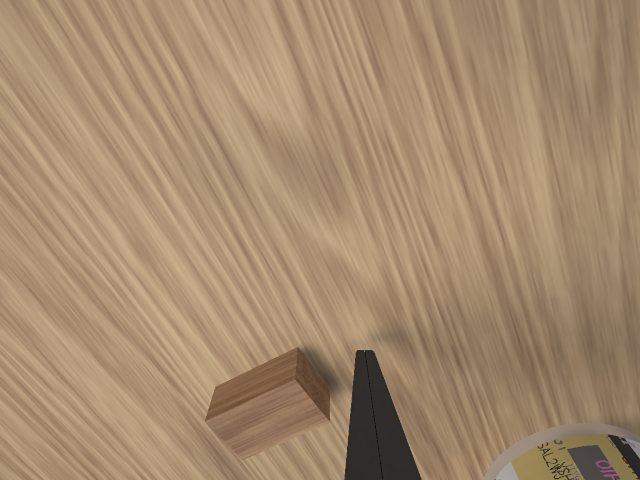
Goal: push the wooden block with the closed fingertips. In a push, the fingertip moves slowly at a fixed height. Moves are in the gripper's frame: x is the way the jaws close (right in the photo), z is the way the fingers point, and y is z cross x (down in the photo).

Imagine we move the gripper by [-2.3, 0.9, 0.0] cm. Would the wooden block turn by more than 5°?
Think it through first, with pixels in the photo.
The push goes from [364, 354] to [289, 378].
In the photo, it goes mostly left.
The center of mass is at [269, 403].
The push's line passes above the center of mass.
Pushing left, above the center of mass, turns it counterclockwise.
Answer: Yes.

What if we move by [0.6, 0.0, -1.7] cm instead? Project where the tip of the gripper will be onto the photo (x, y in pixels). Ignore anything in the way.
[392, 396]

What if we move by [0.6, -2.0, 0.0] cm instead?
[387, 299]
